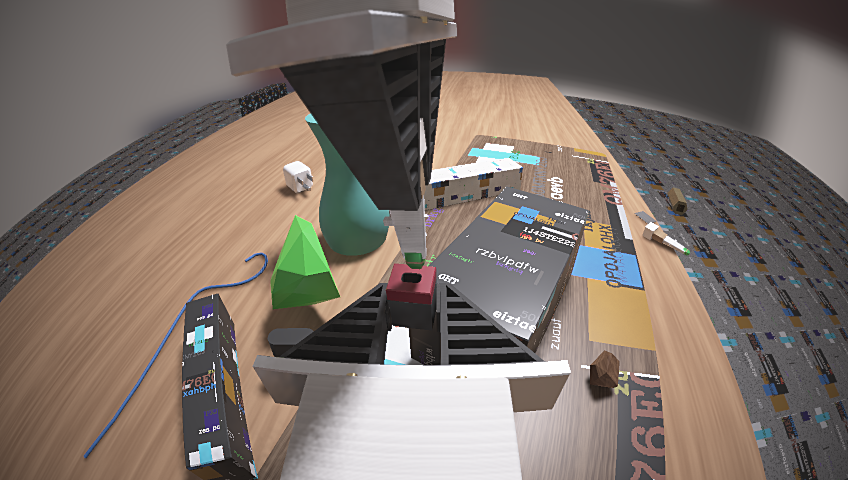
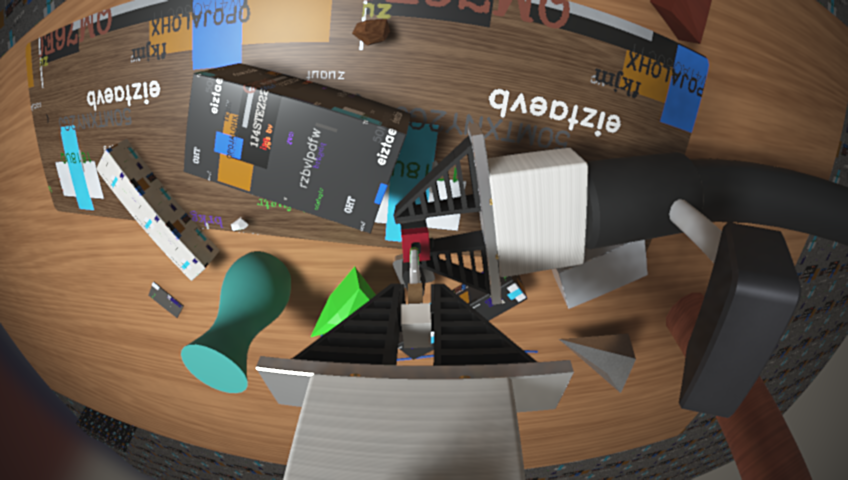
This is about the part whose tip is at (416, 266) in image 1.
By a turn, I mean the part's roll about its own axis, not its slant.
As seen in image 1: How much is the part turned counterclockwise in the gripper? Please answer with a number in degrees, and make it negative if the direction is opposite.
-0.3

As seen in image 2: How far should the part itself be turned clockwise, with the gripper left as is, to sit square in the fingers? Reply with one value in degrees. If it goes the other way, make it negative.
-0.3
